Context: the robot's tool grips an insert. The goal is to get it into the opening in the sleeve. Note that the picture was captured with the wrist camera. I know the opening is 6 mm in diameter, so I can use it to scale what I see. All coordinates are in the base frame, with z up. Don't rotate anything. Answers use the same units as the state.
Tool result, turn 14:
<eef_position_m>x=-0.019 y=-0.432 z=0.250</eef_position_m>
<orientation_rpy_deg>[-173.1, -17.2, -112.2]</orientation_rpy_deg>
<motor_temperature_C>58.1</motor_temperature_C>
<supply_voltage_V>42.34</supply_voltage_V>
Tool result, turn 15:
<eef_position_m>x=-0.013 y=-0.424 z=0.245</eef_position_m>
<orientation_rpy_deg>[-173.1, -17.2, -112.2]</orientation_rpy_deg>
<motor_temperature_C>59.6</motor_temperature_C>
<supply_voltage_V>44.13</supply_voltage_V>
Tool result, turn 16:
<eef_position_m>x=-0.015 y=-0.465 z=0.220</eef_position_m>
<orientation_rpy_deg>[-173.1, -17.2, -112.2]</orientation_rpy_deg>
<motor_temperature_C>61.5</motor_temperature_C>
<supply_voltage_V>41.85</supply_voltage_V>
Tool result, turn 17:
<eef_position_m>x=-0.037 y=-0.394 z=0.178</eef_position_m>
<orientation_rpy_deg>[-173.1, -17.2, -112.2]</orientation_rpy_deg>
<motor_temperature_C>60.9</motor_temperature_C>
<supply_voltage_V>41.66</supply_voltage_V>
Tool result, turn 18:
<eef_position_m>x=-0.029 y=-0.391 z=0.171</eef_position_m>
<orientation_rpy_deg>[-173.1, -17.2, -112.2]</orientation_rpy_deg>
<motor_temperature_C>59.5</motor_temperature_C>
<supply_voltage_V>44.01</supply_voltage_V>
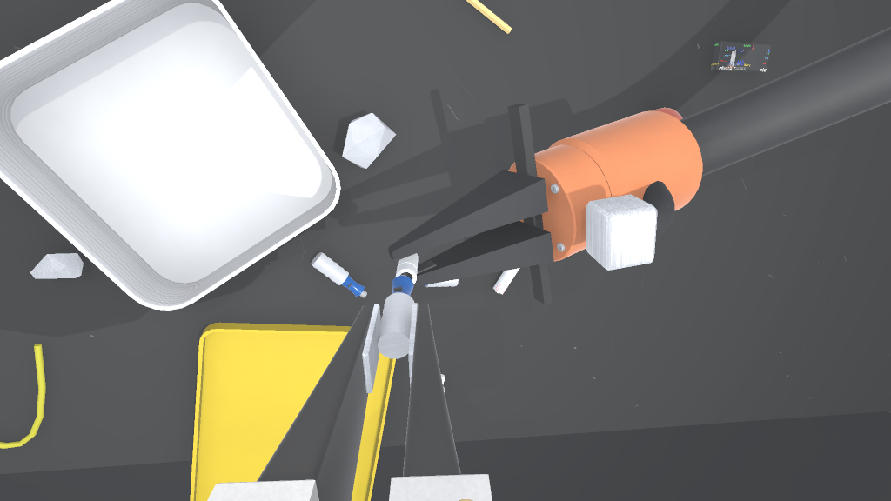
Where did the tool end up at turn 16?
x=-0.015 y=-0.465 z=0.220

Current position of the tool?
x=-0.029 y=-0.391 z=0.171
